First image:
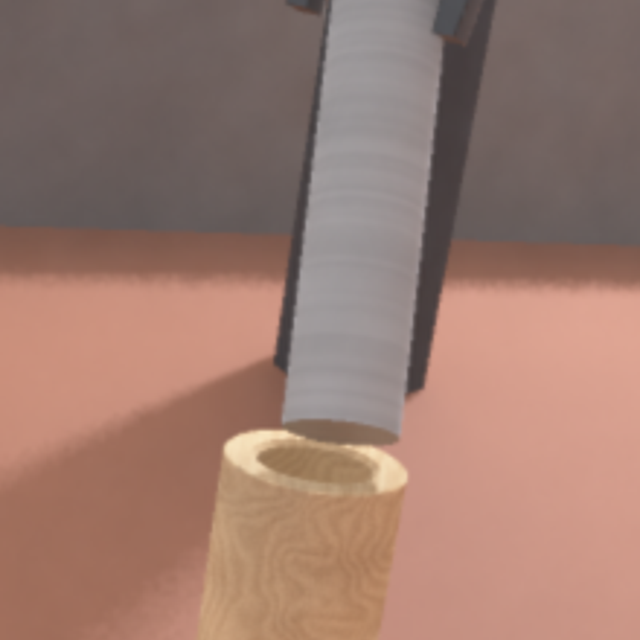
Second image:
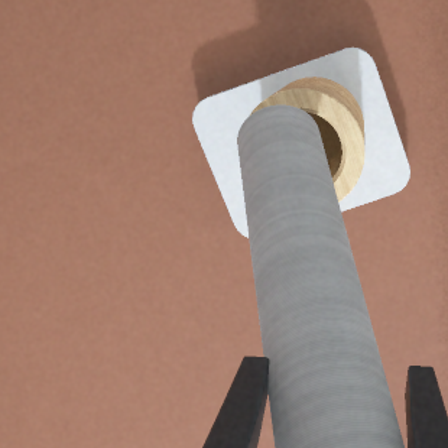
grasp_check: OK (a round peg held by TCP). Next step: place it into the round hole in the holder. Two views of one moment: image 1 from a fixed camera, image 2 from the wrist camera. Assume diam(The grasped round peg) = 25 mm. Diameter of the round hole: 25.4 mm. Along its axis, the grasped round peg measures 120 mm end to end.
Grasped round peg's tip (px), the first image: [340, 433]
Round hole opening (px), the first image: [315, 460]
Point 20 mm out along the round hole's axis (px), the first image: [330, 371]
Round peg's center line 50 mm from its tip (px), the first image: [366, 204]
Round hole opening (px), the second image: [302, 152]
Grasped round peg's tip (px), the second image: [279, 140]
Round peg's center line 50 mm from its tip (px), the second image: [301, 252]
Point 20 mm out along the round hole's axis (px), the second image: [296, 163]
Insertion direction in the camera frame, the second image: [-0.04, -0.27, 0.96]
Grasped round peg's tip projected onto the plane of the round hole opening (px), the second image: [282, 136]
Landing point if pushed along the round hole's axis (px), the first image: [334, 473]
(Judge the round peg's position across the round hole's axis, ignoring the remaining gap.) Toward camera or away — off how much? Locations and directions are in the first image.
6.8 mm toward the camera.
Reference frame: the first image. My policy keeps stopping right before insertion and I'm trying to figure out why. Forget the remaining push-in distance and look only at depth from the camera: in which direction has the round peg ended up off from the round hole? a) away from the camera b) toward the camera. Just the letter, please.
b
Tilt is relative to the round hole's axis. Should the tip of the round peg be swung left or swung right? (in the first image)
It should be swung left.
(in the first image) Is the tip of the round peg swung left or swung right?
It's swung right.
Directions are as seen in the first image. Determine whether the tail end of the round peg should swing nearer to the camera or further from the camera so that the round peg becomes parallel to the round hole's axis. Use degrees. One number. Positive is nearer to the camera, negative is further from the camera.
29.2
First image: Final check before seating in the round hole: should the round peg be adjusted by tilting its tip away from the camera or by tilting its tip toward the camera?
It should be adjusted by tilting its tip 29.2° away from the camera.
